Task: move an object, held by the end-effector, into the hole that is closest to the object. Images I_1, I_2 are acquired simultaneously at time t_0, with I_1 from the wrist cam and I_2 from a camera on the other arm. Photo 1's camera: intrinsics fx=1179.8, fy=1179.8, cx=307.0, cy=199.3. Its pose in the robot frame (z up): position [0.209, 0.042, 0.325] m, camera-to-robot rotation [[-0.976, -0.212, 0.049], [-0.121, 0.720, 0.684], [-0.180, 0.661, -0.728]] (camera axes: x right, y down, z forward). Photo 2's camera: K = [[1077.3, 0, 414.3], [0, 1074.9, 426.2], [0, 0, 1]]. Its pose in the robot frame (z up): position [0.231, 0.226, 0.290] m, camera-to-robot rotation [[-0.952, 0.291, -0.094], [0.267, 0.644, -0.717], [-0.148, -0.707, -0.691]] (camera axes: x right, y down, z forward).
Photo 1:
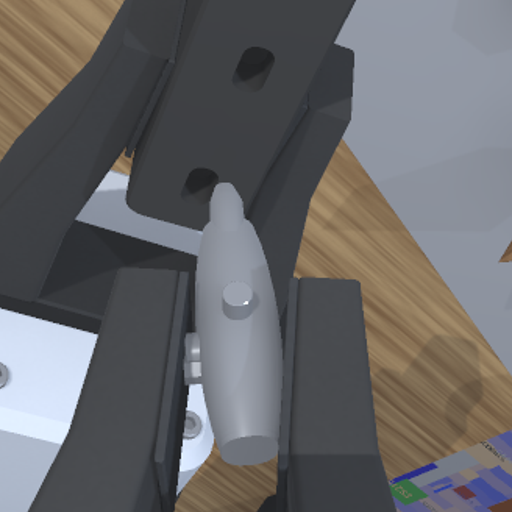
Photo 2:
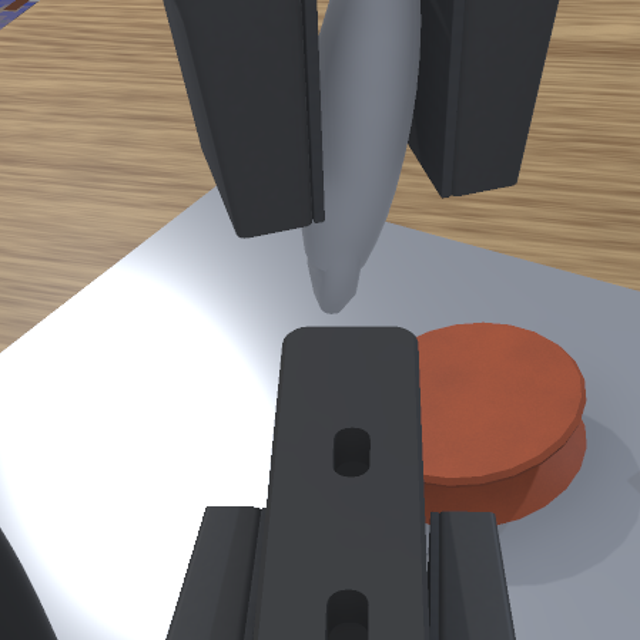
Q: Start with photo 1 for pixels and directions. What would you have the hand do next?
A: Swing the object's tail end 9 degrees left and 3 degrees towards the camera, pivoting on its tip. Roll it 19 degrees clockwise, as seen from its tail end. Shift the object 1.9 mm right. Then guide it straight in.
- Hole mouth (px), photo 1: (253, 70)
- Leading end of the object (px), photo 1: (224, 194)
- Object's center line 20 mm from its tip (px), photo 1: (238, 337)
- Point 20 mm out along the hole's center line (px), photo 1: (242, 178)
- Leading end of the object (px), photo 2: (327, 300)
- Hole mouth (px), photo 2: (351, 451)
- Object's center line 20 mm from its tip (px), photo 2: (356, 123)
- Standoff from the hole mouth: 22.7 mm
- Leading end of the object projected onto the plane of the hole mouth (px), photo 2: (335, 455)
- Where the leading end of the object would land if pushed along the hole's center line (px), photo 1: (238, 69)
